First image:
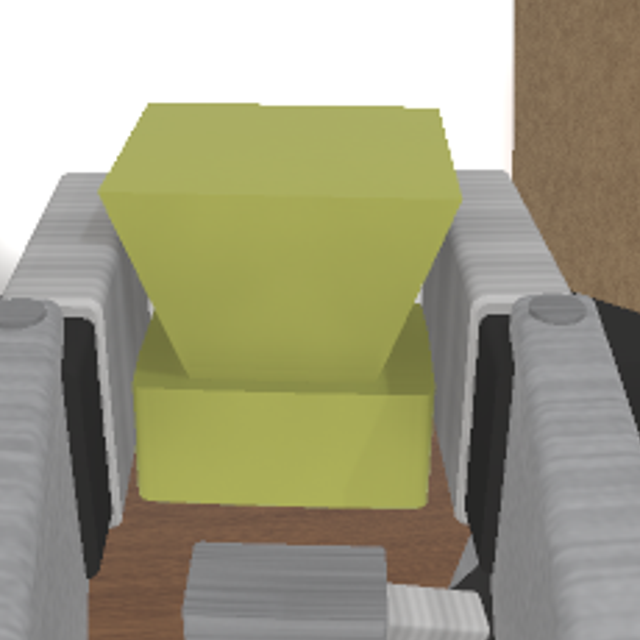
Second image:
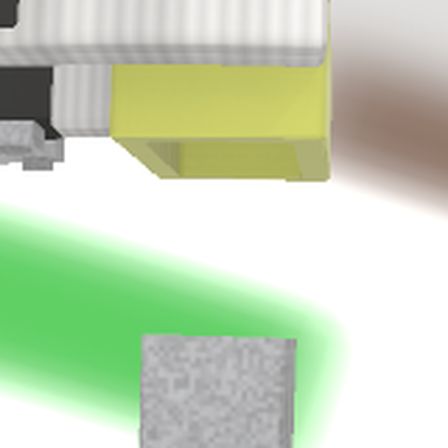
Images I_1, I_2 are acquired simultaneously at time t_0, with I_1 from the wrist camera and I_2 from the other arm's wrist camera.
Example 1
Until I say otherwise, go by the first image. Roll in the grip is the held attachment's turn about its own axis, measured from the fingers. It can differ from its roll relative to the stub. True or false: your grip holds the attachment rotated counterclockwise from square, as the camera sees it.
False
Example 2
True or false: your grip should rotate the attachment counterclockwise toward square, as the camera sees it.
True
